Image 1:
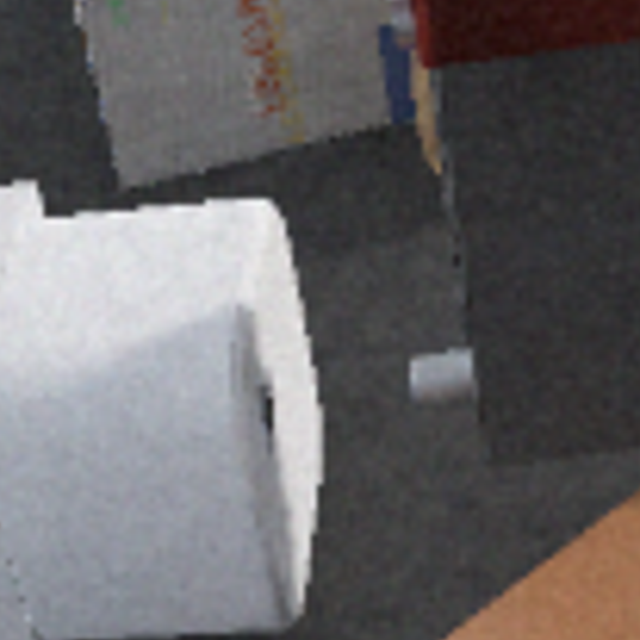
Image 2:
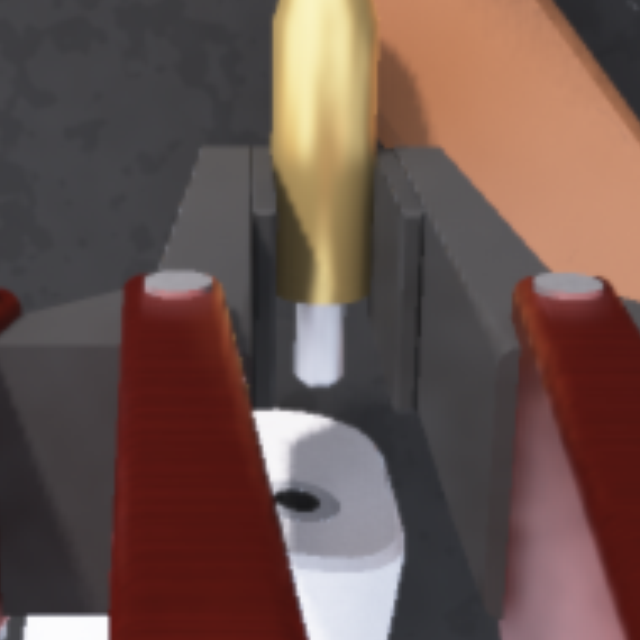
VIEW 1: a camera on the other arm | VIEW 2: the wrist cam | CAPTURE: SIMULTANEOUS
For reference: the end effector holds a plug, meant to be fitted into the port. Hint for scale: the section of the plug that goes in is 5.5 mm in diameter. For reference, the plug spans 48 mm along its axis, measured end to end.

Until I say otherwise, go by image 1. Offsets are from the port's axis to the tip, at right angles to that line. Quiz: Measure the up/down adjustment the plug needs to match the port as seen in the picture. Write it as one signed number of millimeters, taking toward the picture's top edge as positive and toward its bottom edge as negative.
-1.9 mm
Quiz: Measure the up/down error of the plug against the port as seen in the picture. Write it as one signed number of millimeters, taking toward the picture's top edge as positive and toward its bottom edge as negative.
+1.9 mm
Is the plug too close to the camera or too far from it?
Too close
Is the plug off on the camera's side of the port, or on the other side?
the camera's side
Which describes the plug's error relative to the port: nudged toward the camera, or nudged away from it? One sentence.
It's nudged toward the camera.
